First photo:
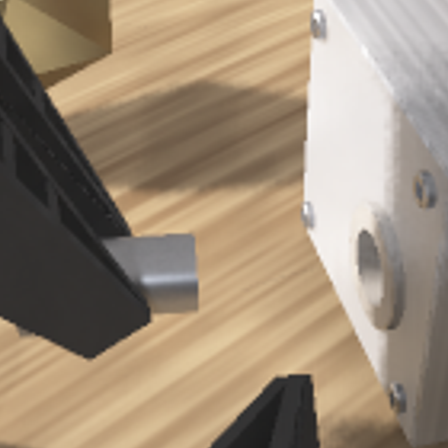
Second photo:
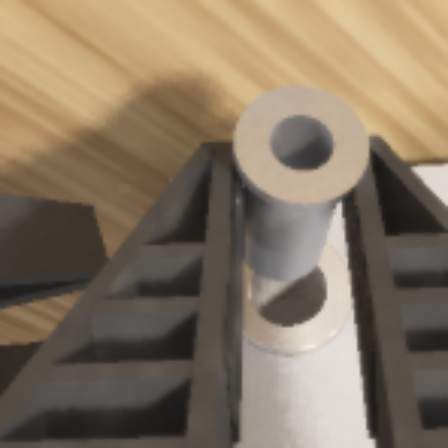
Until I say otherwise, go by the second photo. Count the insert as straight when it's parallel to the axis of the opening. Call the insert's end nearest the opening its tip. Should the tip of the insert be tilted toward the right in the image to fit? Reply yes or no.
yes

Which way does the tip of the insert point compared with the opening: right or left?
Left

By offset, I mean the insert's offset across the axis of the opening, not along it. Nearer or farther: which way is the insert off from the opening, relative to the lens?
Nearer
